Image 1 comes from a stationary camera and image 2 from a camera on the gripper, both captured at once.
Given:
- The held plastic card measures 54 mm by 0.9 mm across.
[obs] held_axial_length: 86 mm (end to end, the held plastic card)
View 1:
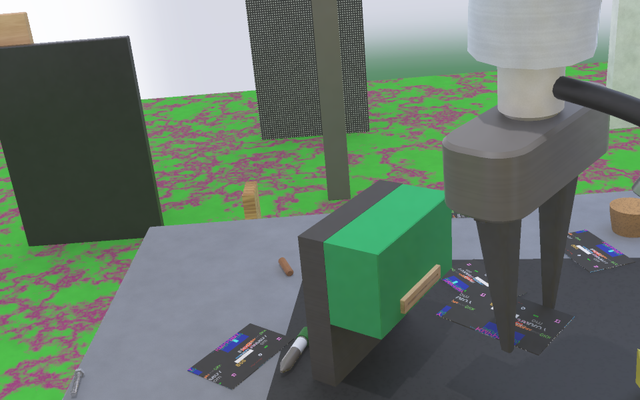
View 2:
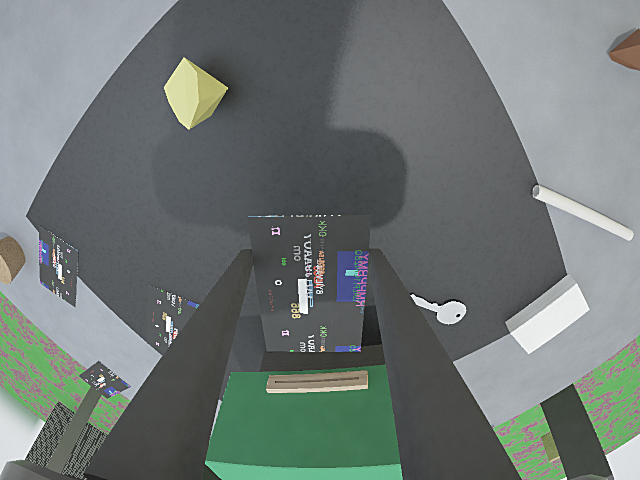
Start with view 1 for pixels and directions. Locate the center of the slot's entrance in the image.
[423, 288]
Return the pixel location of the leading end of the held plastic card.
[455, 298]
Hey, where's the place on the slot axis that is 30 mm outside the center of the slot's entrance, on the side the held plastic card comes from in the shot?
[457, 297]
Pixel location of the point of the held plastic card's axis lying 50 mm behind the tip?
[512, 318]
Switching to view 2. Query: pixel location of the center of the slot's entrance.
[316, 380]
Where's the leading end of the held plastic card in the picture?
[313, 351]
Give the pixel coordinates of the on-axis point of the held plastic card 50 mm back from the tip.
[310, 282]
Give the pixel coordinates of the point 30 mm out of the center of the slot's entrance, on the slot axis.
[306, 350]
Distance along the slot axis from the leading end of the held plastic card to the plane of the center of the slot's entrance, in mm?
30.6 mm
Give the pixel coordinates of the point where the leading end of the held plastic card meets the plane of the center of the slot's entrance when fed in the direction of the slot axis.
[322, 382]
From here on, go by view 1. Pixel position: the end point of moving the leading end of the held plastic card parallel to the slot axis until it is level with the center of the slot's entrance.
[420, 289]
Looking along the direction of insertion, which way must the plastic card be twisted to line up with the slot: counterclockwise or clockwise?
clockwise
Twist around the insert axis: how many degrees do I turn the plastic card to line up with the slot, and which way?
4°, clockwise
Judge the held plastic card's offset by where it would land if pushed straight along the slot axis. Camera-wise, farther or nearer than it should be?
Nearer
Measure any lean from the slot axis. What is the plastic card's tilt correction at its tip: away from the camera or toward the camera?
The tip needs 8° toward the camera.
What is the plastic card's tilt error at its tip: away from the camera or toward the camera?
The tip is off by 8° away from the camera.
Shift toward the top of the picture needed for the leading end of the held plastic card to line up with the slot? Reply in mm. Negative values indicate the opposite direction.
+0.9
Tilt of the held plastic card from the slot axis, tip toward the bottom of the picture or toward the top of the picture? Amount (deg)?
up, 5°
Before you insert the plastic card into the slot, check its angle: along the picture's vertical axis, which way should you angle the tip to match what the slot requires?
Down
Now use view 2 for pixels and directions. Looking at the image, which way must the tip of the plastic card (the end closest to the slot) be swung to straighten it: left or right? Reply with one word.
right
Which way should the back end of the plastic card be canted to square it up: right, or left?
It should be canted left.
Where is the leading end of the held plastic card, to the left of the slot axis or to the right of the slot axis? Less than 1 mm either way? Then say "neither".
right
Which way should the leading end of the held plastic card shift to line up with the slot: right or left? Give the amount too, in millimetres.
left, 3.6 mm
